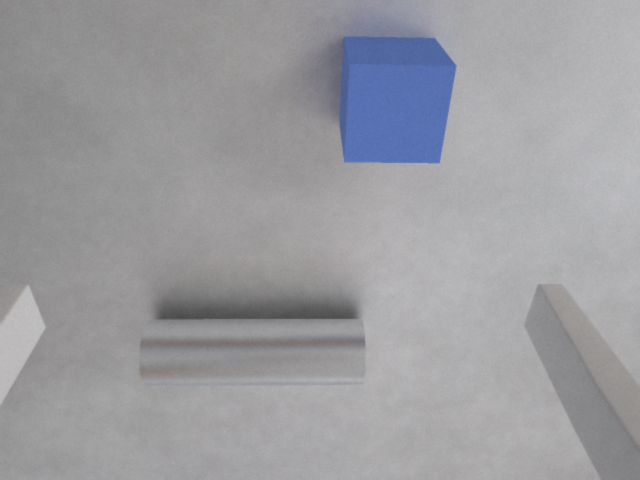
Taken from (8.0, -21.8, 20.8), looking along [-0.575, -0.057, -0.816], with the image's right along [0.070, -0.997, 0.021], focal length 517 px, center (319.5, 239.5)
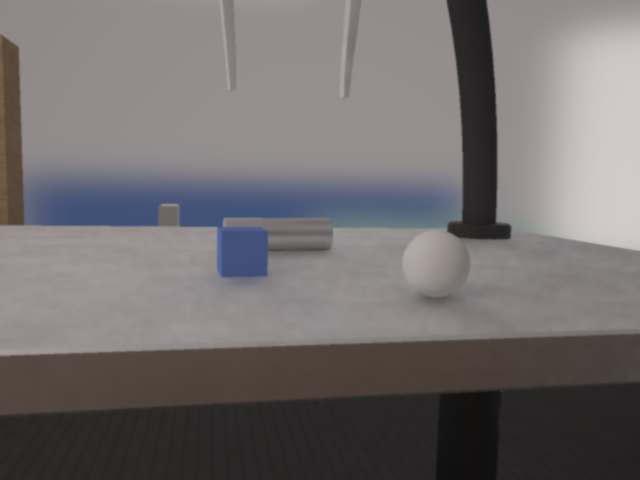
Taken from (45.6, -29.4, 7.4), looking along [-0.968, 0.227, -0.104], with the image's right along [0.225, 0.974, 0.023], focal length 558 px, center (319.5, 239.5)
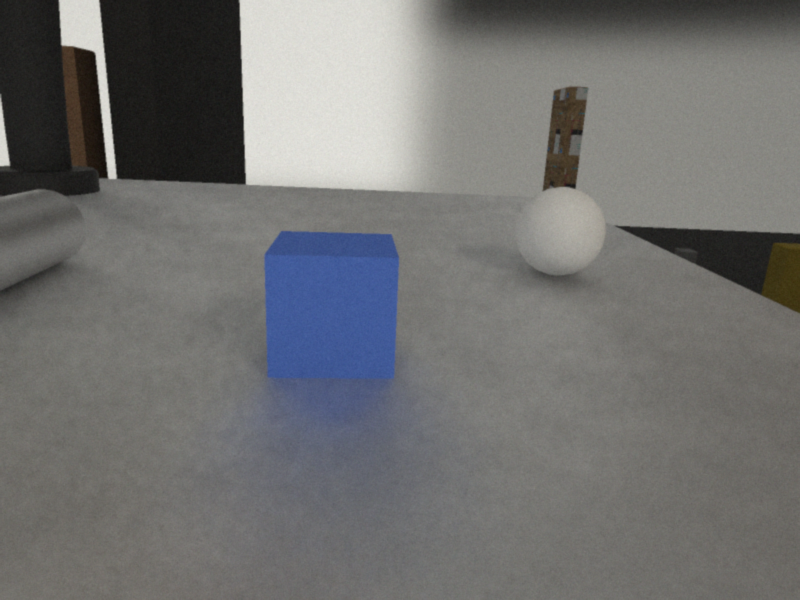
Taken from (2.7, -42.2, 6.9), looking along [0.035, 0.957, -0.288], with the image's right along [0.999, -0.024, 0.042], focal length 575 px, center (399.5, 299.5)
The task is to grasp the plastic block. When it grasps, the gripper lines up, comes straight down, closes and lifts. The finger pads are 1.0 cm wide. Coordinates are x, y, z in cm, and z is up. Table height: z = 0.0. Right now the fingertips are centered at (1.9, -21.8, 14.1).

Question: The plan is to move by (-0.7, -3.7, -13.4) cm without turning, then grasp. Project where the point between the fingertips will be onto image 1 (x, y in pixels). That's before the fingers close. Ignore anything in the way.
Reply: (390, 91)

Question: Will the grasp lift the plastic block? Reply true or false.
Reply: true

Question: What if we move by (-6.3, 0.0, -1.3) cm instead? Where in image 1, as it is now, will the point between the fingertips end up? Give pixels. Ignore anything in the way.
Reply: (280, 449)

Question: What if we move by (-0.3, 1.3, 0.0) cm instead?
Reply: (213, 318)

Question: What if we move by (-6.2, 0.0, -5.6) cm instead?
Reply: (286, 328)
